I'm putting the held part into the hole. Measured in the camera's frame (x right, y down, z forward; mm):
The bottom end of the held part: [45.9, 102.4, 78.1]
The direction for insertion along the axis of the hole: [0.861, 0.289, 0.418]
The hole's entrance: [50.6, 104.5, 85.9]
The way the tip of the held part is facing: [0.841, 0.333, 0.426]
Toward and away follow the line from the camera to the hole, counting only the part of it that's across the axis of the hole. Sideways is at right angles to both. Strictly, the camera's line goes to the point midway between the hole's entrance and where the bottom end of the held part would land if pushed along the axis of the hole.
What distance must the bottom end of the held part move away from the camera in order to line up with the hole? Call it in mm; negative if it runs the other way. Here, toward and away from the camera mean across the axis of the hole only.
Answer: 2.7
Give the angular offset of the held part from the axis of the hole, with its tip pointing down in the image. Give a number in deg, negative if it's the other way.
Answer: 1
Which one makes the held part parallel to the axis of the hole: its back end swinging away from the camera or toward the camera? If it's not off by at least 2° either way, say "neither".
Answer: Away
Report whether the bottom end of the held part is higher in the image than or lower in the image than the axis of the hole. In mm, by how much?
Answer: 4.2 mm lower
